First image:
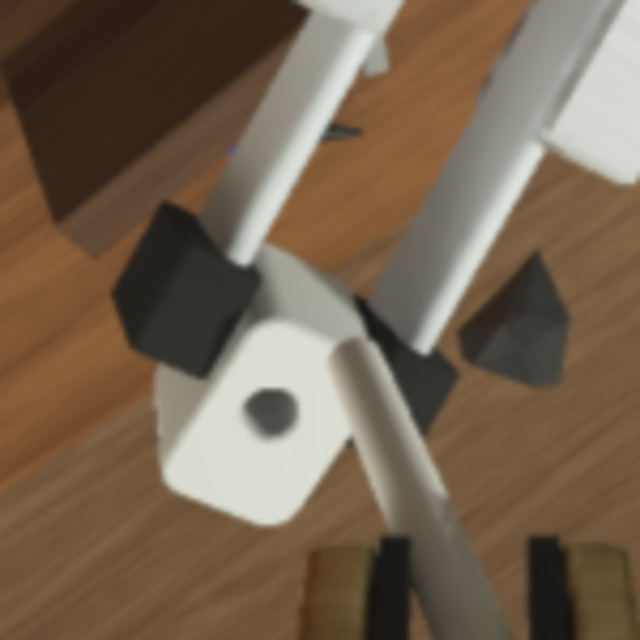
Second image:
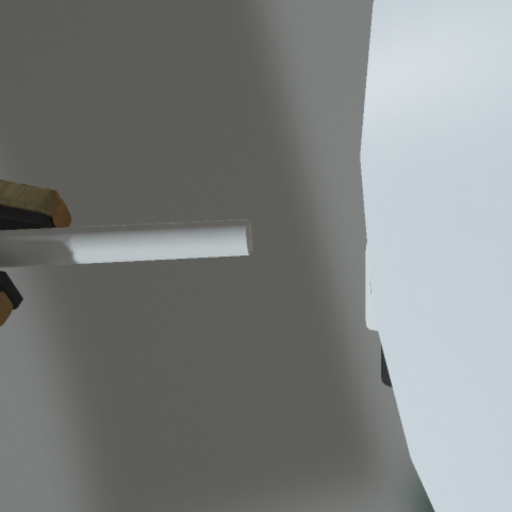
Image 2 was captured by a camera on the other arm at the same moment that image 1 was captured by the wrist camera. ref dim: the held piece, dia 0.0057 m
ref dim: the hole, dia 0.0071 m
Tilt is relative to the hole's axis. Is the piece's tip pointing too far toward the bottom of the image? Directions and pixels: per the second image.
No

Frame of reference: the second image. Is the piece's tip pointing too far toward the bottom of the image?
No

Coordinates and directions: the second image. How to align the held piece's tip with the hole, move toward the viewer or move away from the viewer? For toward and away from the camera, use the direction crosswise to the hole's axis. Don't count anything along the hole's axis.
Away

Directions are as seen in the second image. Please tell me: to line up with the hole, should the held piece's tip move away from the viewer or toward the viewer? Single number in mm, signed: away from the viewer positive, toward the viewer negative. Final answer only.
18.8
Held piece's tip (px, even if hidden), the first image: [352, 359]
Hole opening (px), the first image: [270, 414]
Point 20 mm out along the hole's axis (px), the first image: [291, 509]
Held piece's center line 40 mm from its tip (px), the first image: [464, 619]
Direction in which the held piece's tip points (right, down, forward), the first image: [-0.29, -0.44, 0.85]
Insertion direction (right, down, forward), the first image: [-0.25, -0.41, 0.88]
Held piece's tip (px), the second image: [251, 237]
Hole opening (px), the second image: [371, 275]
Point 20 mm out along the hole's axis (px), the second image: [268, 274]
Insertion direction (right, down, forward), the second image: [1.00, 0.00, 0.08]
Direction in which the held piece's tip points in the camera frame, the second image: [0.99, -0.06, 0.08]
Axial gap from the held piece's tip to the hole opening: 21.3 mm
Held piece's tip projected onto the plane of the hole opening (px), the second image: [383, 238]
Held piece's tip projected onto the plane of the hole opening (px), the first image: [322, 271]

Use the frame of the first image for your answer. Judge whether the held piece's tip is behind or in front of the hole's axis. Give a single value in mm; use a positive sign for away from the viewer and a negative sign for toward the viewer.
-17.0

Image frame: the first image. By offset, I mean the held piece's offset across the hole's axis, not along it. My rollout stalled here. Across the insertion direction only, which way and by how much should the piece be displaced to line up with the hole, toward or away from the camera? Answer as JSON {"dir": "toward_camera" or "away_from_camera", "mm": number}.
{"dir": "away_from_camera", "mm": 17.0}
